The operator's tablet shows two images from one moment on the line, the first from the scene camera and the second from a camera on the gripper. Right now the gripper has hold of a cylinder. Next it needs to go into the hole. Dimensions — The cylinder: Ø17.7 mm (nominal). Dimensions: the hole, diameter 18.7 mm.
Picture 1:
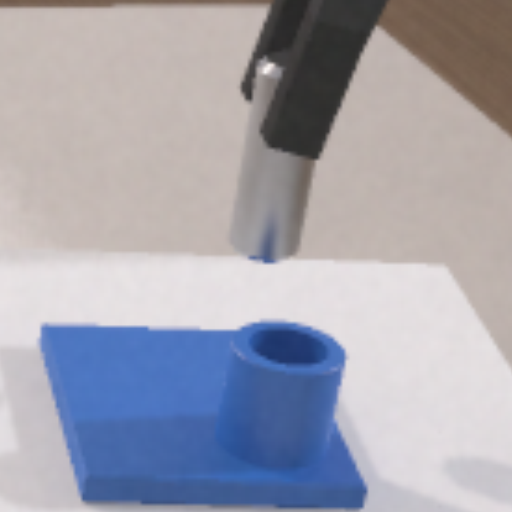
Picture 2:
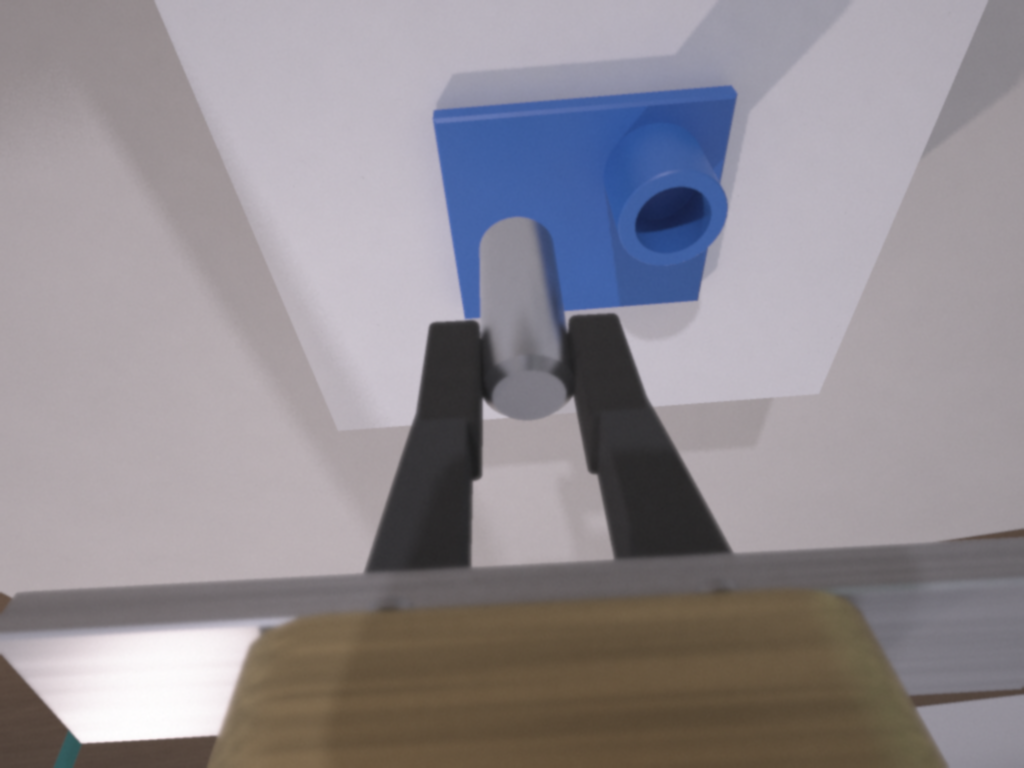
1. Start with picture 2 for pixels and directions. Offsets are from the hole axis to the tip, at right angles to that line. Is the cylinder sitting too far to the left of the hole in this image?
Yes
